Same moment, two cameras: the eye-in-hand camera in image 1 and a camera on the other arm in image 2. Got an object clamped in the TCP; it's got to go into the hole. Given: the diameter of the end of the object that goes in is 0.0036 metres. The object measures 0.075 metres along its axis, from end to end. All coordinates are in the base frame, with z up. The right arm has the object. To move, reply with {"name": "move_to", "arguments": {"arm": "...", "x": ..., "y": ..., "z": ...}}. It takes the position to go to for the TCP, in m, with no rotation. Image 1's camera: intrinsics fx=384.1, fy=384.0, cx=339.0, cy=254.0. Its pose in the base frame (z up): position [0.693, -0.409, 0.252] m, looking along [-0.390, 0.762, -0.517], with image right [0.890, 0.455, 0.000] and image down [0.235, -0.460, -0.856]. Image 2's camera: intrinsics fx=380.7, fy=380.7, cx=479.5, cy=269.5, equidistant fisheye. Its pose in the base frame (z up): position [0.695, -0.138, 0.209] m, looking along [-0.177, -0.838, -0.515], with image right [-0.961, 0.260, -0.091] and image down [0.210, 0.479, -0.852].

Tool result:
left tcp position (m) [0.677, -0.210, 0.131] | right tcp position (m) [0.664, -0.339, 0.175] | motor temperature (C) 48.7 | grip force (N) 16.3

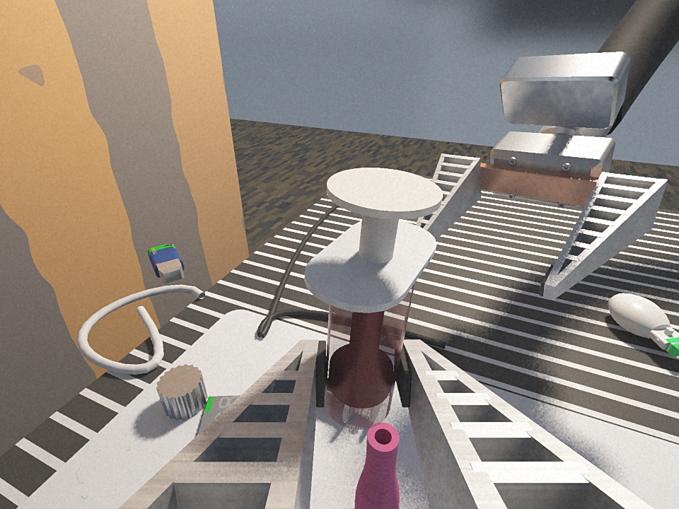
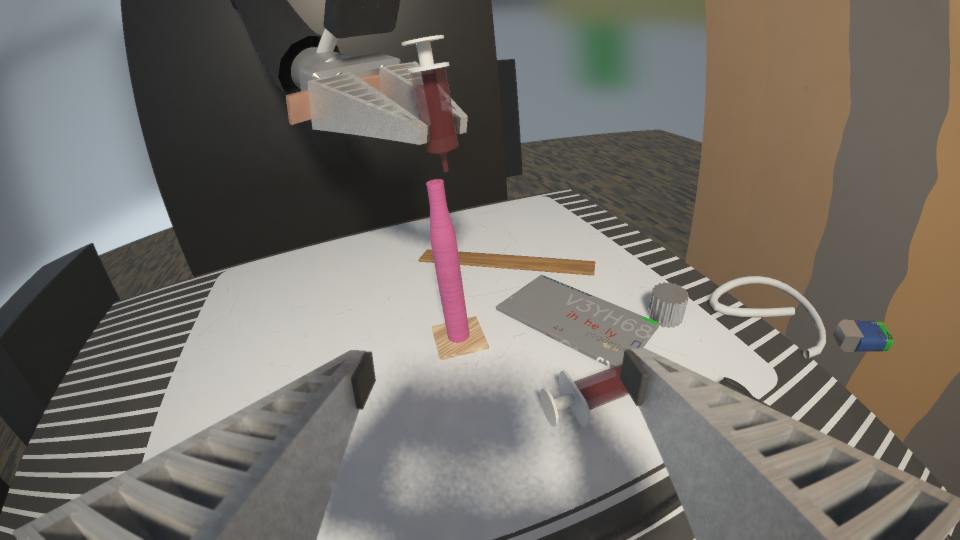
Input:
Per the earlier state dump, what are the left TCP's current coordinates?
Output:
[0.677, -0.210, 0.131]

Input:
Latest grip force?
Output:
16.3 N

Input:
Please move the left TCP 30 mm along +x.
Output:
{"name": "move_to", "arguments": {"arm": "left", "x": 0.707, "y": -0.210, "z": 0.131}}
